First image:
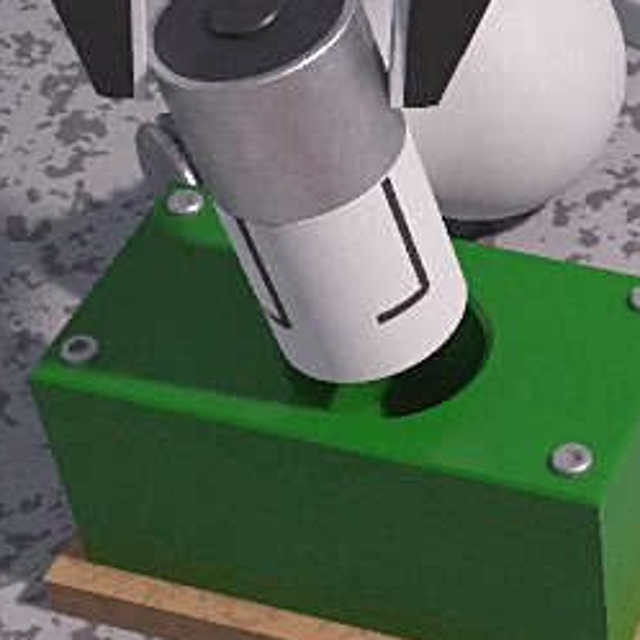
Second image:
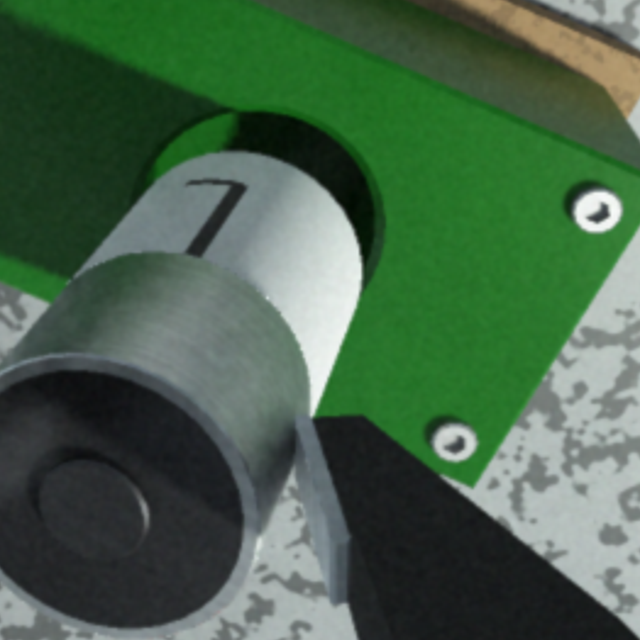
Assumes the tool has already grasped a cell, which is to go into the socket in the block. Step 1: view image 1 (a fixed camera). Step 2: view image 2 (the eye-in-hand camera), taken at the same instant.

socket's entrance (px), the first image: (387, 342)
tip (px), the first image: (373, 313)
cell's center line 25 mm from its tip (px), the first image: (315, 174)
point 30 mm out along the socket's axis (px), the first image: (359, 172)
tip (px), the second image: (241, 264)
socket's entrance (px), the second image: (254, 227)
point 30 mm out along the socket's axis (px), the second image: (239, 341)
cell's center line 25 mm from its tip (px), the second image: (181, 364)
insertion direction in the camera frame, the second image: [0.17, -0.38, 0.91]
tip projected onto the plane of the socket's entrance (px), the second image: (245, 240)
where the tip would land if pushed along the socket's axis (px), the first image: (379, 351)

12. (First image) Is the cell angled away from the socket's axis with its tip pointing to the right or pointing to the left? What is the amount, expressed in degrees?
right, 10 degrees

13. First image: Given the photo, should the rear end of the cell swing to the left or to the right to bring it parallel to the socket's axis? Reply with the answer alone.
right

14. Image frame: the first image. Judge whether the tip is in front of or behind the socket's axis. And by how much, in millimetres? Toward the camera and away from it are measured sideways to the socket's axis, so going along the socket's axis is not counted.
in front, 1.4 mm

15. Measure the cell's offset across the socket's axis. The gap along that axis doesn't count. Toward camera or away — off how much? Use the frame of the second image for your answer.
1.7 mm away from the camera.

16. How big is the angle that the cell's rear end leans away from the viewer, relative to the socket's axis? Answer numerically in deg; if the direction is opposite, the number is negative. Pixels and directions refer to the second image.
2

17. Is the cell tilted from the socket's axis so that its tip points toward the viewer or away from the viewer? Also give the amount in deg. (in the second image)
toward, 2 degrees
